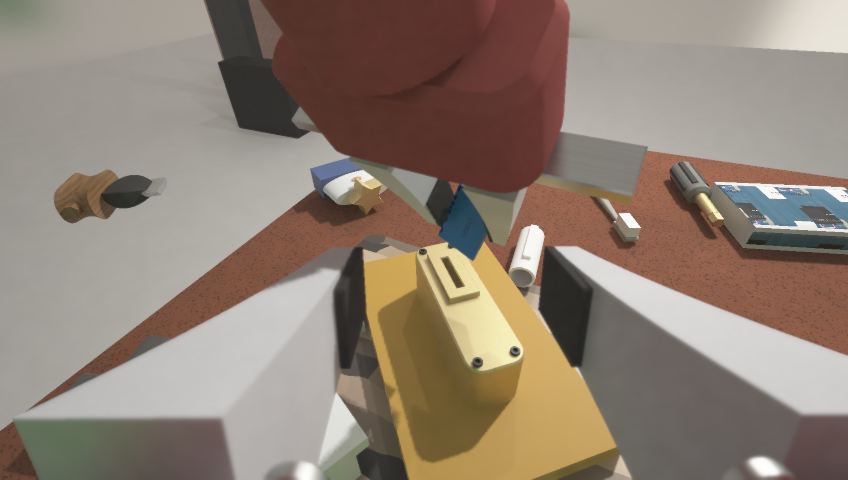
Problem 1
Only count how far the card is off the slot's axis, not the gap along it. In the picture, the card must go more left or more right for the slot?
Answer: More left
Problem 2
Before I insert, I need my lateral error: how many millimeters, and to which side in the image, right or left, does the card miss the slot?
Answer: 1.6 mm, right
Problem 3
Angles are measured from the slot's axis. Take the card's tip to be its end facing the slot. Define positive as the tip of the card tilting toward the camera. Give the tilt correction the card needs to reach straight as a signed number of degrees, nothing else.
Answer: -6
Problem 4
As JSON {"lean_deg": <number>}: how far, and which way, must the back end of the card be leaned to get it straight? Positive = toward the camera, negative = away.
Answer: {"lean_deg": 6}
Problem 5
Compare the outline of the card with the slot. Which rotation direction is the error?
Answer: Counterclockwise
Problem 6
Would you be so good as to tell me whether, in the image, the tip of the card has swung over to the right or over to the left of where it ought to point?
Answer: It has swung 19° over to the left.
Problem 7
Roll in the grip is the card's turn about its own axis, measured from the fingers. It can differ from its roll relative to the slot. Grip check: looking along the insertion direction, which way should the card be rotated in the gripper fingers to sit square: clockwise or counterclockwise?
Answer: Counterclockwise
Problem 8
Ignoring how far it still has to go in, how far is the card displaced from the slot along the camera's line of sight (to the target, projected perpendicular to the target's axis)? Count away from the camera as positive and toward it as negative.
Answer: -5.2 mm
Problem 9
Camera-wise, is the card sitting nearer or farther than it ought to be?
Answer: nearer
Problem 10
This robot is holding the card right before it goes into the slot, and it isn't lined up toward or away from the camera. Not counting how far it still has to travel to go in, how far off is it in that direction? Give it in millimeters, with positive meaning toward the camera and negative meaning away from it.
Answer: +5.2 mm
